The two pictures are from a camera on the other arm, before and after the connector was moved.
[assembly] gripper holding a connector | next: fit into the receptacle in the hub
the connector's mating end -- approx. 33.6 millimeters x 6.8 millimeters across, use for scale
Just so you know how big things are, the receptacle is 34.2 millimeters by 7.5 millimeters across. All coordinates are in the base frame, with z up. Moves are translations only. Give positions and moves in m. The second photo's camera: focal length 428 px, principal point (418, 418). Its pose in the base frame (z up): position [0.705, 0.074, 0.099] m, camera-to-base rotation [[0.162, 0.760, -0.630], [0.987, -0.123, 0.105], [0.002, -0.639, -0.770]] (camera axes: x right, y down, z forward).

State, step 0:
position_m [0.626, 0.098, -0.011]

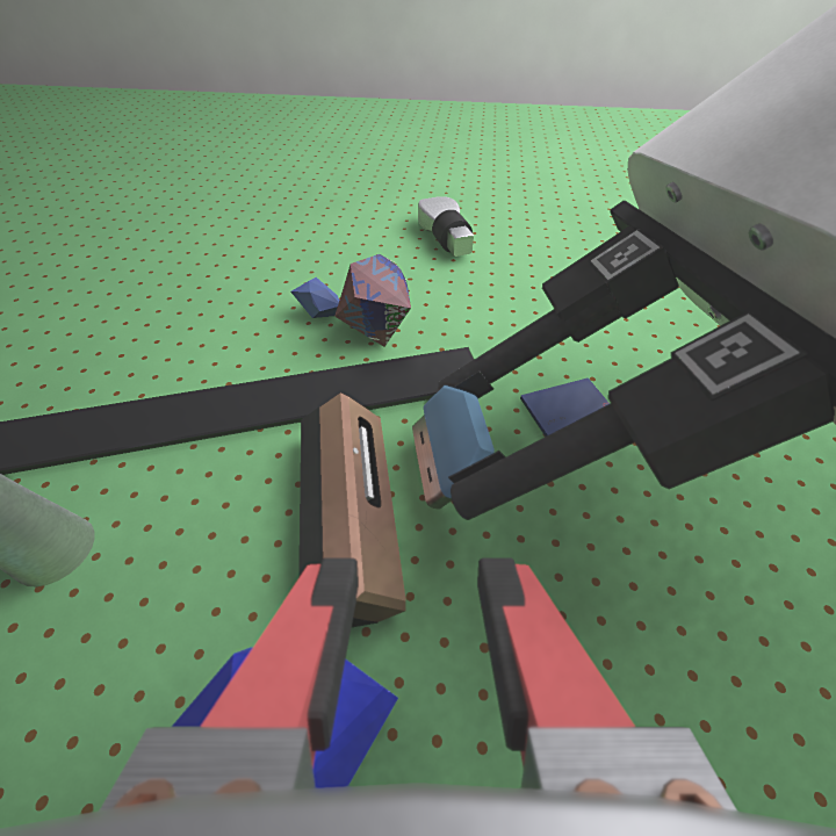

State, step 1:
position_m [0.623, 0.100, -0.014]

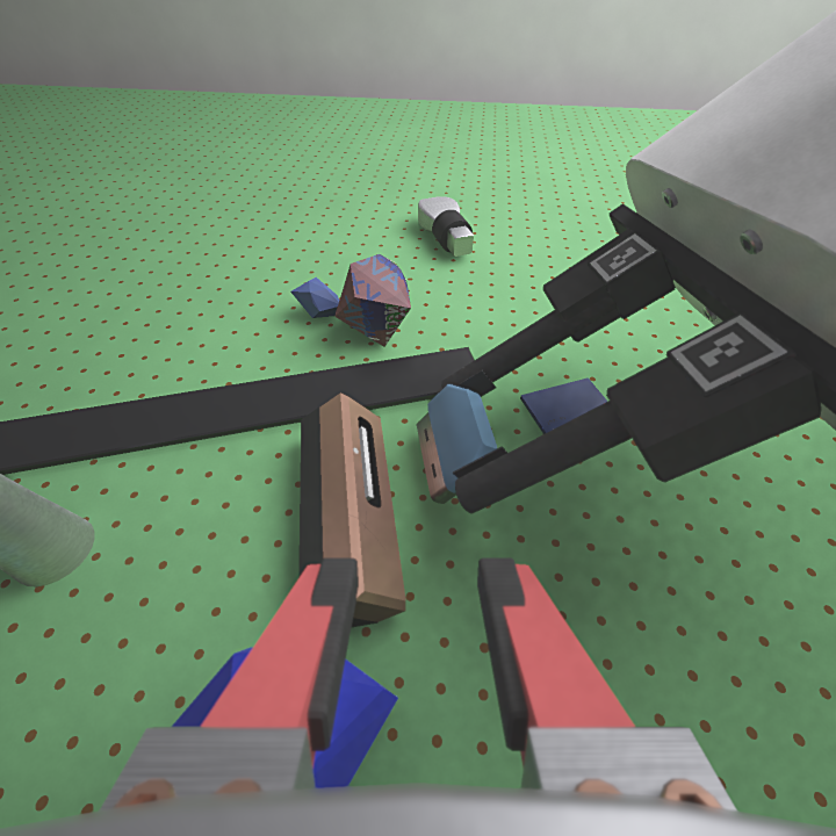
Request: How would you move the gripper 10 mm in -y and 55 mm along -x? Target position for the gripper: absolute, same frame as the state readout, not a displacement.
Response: [0.568, 0.090, -0.014]
